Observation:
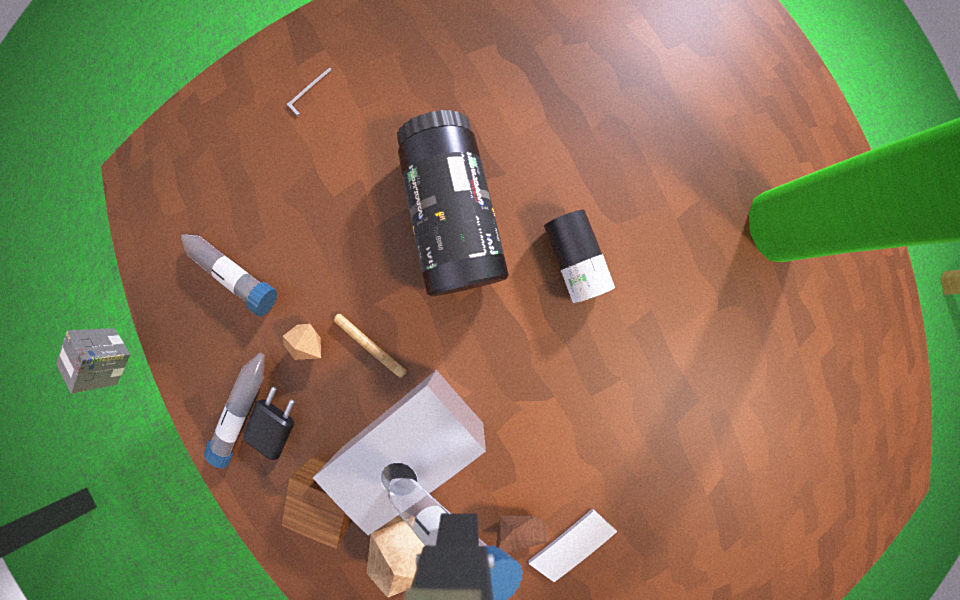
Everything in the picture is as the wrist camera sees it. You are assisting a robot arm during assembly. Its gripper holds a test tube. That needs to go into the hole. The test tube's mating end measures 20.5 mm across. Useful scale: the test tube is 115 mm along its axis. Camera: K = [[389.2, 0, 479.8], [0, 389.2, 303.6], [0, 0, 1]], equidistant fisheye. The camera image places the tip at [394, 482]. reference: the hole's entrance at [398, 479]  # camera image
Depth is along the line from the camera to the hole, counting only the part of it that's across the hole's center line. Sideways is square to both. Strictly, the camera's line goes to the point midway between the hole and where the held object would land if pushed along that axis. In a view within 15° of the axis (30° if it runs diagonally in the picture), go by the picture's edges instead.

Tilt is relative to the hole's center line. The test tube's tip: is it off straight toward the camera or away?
Away, by 14.1°.
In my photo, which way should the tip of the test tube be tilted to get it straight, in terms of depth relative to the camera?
Toward the camera
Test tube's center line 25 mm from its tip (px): [408, 498]
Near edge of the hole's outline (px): [405, 465]
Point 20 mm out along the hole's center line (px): [392, 493]
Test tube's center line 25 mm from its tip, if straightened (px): [386, 500]
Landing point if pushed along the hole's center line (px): [396, 478]
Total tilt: 30.2 deg
